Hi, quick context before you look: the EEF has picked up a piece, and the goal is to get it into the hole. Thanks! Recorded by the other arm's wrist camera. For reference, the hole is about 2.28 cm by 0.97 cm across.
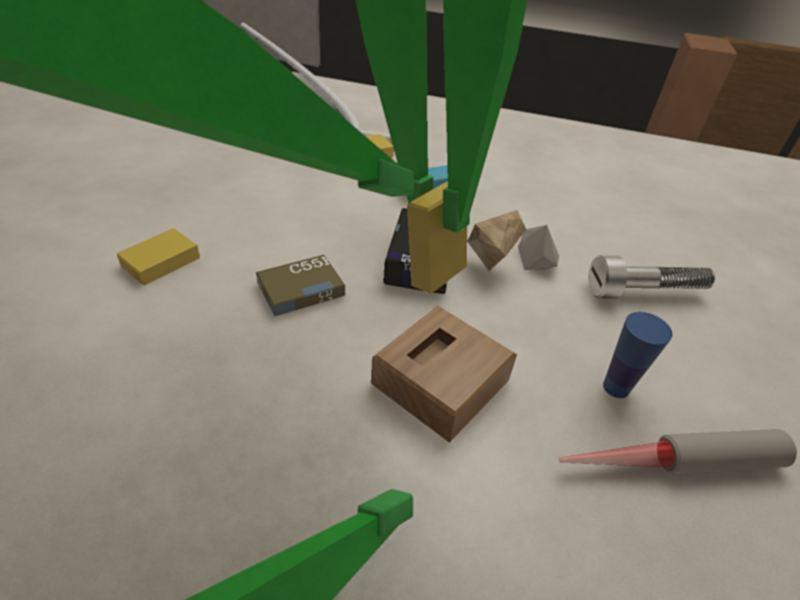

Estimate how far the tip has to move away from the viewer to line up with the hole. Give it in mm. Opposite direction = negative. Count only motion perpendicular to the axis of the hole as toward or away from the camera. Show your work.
Tip at [439, 277], hole at [432, 346]
Gap along the axis ≈ 39.0 mm
Pushed straight in, it lands at [428, 349]
Its miss has a component of 3.2 px toward the viewer
Scale that way ≈ 1.74 px/mm
Offset = 3.2 / 1.74 = 1.8 mm
Answer: 1.8

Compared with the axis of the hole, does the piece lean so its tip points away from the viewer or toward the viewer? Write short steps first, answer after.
If it were straight, the piece would be seen about 51° from end-on
It's seen about 57° from end-on
Its top leans 57 - 51 = 6° away from the viewer, so its tip points toward the viewer
Answer: Toward

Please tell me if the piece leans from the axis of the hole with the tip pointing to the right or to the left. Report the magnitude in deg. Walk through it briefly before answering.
Tip at [439, 277]
30 mm back along its center line: [438, 203]
If it were straight, that would be at [450, 208]
The difference has a component of 12.9 px to the left
At about 2.99 px/mm, that's 12.9 / 2.99 = 4.3 mm
Its top leans asin(4.3 / 30) = 8° that way, so its tip points to the right
Answer: 8 deg right

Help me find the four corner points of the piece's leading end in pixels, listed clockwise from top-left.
[414, 287], [448, 263], [463, 269], [430, 293]

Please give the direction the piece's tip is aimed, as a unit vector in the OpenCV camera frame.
[0.06, 0.81, 0.58]

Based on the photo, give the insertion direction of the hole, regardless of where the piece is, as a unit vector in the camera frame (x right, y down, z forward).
[-0.07, 0.74, 0.67]

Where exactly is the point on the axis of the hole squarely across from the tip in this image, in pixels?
[443, 275]
